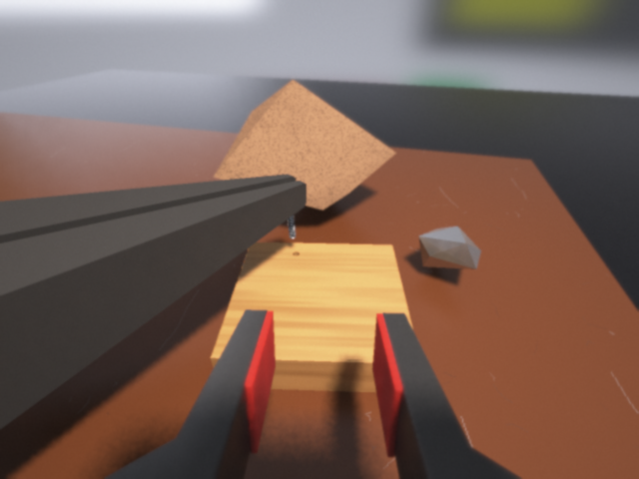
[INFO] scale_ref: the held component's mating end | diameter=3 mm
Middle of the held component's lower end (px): (292, 237)
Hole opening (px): (296, 253)
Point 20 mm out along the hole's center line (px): (294, 218)
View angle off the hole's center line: 52 degrees
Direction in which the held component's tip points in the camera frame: [0.03, 0.82, 0.57]
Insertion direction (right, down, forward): [0.00, 0.82, 0.57]
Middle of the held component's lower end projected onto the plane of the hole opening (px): (293, 251)
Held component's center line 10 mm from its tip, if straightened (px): (291, 218)
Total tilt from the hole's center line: 2 degrees
